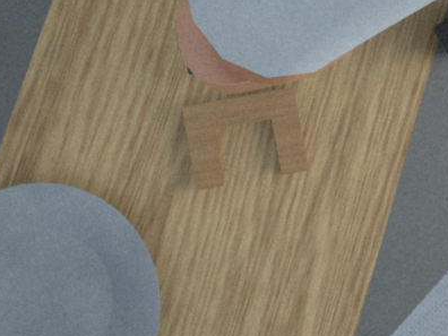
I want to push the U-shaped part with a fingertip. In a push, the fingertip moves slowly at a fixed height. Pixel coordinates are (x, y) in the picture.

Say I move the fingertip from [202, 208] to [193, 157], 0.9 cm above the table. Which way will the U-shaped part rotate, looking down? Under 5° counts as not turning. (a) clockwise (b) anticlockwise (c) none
a
